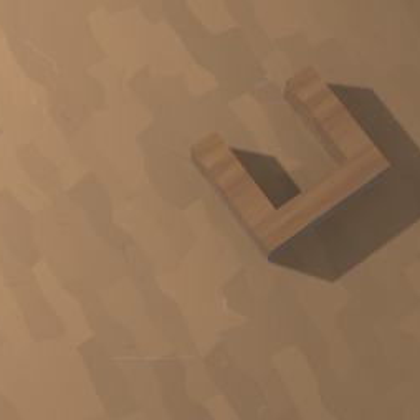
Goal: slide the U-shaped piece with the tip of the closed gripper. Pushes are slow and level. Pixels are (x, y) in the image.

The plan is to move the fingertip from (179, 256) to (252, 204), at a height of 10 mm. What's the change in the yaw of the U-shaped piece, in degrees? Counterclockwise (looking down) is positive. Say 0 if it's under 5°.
0
